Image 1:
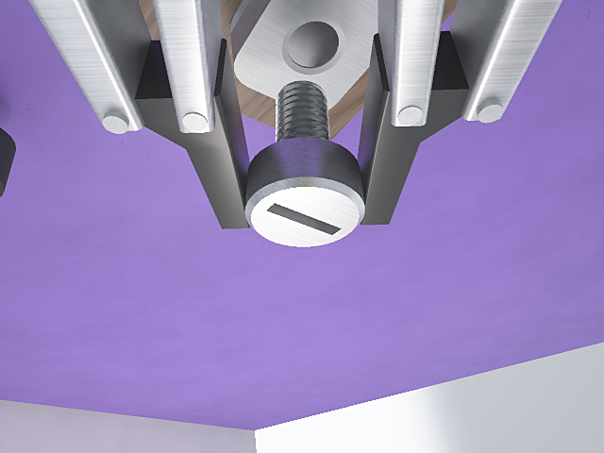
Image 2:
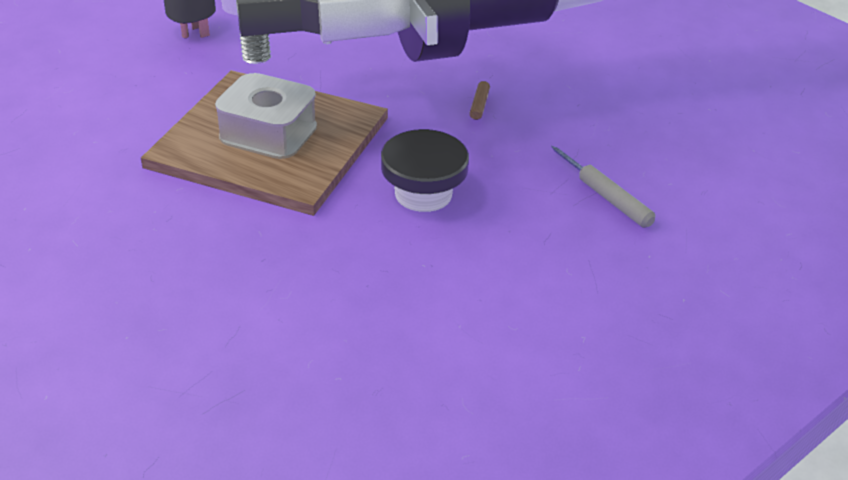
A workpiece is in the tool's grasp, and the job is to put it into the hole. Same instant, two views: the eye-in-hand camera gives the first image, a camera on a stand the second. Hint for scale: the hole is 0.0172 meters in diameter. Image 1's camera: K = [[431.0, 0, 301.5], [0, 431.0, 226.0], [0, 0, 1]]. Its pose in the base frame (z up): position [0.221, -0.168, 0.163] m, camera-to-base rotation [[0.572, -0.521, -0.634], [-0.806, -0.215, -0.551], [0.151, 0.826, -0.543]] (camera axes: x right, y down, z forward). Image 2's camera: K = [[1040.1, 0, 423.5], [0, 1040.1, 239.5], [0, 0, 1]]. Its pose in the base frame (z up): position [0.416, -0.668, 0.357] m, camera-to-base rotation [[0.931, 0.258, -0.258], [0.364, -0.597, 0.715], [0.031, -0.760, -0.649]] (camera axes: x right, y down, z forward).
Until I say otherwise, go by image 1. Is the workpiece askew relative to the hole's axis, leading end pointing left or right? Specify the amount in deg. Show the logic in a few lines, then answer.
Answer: Leading end at (301, 100)
30 mm back along its center line: (303, 175)
If it were straight, that would be at (318, 174)
The difference has a component of 14.5 px left
At about 3.7 px/mm, that's 14.5 / 3.7 = 3.9 mm
Its back end leans asin(3.9 / 30) = 7° that way, so its leading end points right
Answer: right, 7°

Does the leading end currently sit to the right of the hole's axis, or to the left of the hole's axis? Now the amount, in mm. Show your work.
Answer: Leading end at (301, 100), hole at (313, 47)
Gap along the axis ≈ 21.1 mm
Pushed straight in, it lands at (292, 58)
Its miss has a component of 23.4 px left
Scale that way ≈ 3.03 px/mm
Offset = 23.4 / 3.03 = 7.7 mm
Answer: left, 7.7 mm

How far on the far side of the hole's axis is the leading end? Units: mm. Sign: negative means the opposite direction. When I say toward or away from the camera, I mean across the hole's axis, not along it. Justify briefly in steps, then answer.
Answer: Image 1: leading end at (301, 100), hole at (313, 47)
Image 2: leading end at (257, 58), hole at (267, 97)
Let g be the gap along the axis, d the offset away from image 1's camera, and s the offset to the right in image 1
s ≈ -7.7 mm
In image 1 it looks 13.2 mm out along the axis: 0.58 g + 0.81 d + 0.04 s = 13.2
In image 2 it looks 21.5 mm out along the axis: 0.84 g - 0.16 d - 0.51 s = 21.5
Solving: g = 21.2 mm, d = 1.5 mm
Answer: 1.5
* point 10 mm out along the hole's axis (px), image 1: (319, 66)
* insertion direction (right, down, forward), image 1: [-0.15, -0.83, 0.54]
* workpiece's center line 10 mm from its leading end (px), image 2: (255, 41)
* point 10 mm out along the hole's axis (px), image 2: (265, 82)
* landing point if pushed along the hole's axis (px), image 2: (259, 91)
